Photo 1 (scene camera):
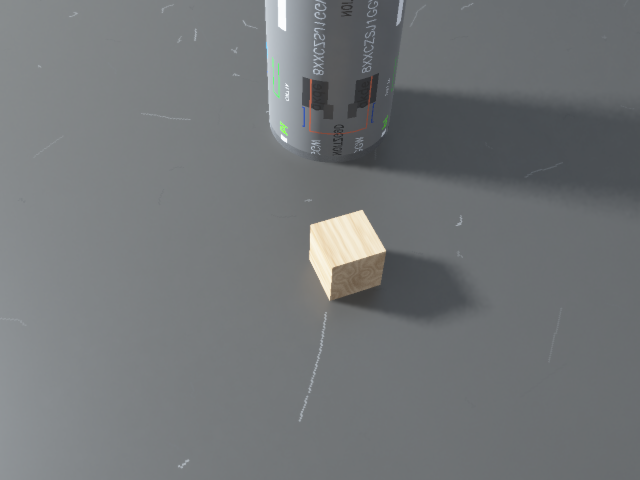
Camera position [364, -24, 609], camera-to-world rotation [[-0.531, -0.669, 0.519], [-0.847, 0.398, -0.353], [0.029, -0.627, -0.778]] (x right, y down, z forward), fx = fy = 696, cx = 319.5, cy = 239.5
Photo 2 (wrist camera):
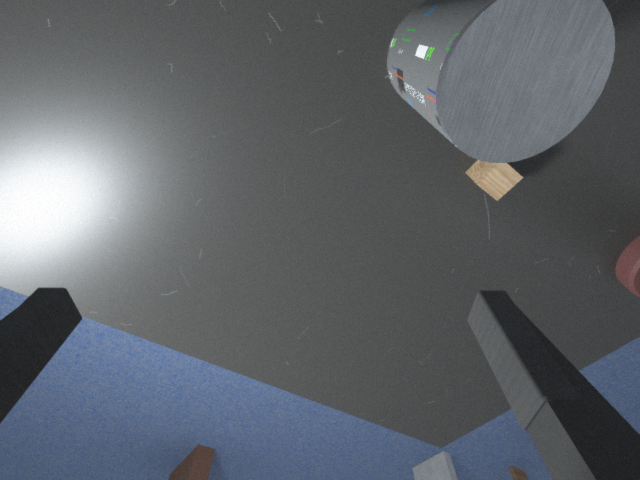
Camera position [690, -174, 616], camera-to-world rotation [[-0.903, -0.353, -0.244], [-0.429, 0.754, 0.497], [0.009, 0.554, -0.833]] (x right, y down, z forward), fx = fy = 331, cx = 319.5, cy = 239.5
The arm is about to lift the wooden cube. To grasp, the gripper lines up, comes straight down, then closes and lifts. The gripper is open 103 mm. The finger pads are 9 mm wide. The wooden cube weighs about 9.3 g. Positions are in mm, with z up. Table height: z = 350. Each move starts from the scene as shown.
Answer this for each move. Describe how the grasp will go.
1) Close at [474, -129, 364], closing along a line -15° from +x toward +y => A finger hits the wooden cube on the way in.
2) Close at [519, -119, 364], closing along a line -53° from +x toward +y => It slips out as the fingers close.
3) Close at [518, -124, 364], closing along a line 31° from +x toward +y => It slips out as the fingers close.
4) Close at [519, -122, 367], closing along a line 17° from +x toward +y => It slips out as the fingers close.
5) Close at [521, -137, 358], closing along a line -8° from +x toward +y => It's held firmly, and lifts cleanly.
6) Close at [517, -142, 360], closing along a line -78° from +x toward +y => It's held firmly, and lifts cleanly.
